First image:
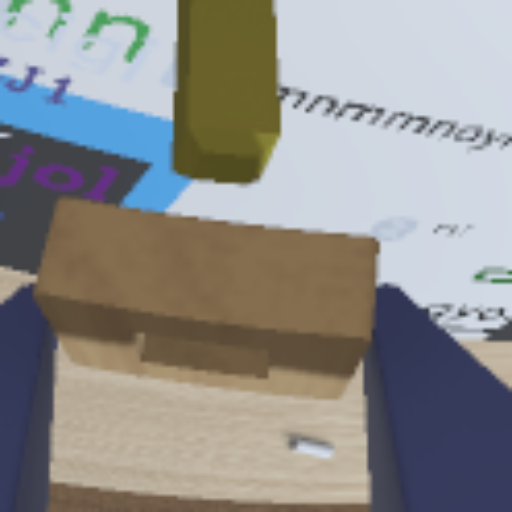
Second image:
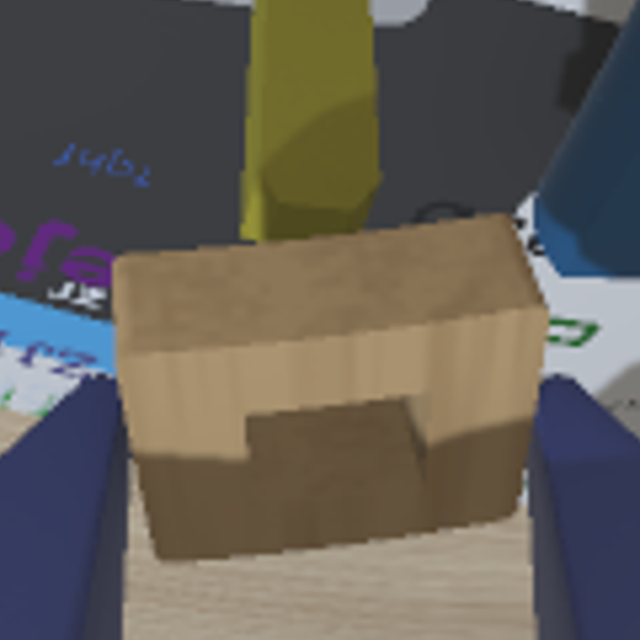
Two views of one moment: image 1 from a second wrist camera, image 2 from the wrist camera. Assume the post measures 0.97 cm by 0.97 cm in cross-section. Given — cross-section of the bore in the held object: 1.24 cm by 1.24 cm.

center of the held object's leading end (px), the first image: (217, 268)
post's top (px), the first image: (224, 168)
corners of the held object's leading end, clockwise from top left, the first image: (55, 193), (381, 235), (347, 320), (90, 286)
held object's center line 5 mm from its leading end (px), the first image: (209, 315)
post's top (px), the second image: (308, 228)
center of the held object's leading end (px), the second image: (318, 356)
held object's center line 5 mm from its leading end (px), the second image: (328, 407)
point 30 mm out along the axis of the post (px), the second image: (308, 565)
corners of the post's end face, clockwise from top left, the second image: (278, 202), (352, 210), (337, 252), (266, 244)
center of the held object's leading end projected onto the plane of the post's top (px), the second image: (317, 232)
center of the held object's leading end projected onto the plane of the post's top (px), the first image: (217, 165)

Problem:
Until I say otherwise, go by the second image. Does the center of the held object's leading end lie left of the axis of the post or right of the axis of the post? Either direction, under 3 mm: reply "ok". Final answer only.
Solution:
ok

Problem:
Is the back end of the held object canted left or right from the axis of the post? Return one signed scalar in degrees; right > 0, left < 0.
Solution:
8

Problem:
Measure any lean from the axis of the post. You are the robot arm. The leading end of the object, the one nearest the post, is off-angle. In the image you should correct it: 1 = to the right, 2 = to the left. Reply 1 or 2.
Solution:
1

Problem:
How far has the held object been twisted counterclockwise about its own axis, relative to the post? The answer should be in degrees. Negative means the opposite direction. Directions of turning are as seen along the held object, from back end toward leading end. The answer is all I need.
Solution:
11

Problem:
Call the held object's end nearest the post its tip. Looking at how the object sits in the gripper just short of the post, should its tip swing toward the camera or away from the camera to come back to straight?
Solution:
Its tip should swing 7° toward the camera.

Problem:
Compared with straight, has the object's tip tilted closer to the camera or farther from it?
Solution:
Farther from the camera.

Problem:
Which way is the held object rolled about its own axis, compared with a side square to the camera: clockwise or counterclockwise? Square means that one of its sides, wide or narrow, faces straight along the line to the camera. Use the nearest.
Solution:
clockwise

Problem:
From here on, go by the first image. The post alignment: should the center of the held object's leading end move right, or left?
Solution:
right
